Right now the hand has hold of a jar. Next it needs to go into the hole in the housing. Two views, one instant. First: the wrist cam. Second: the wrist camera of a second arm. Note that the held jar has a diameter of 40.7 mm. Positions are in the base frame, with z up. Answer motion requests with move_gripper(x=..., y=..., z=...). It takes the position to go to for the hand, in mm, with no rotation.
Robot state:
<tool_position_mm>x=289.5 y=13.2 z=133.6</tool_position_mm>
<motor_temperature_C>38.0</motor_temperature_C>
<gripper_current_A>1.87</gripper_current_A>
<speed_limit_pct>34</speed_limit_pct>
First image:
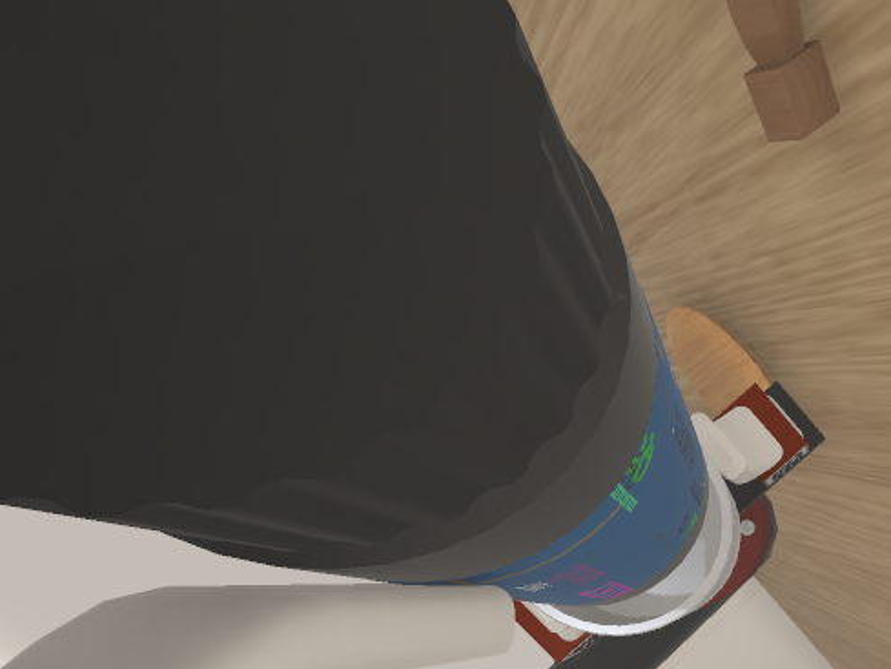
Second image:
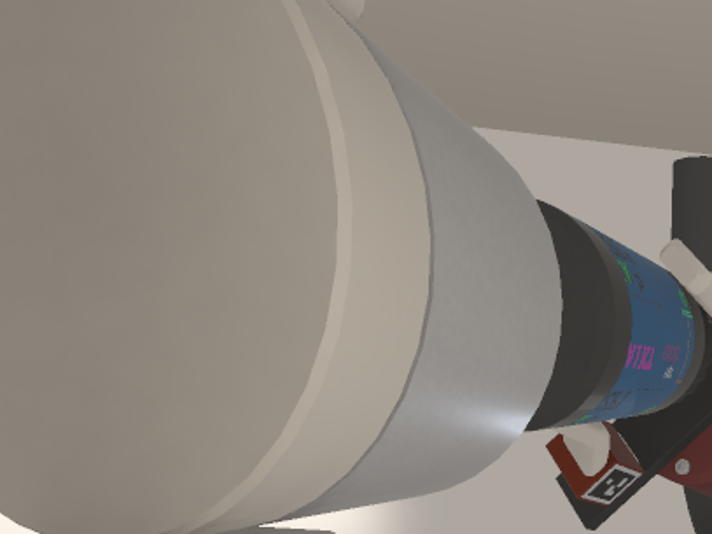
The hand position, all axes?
x=289.5 y=13.2 z=133.6
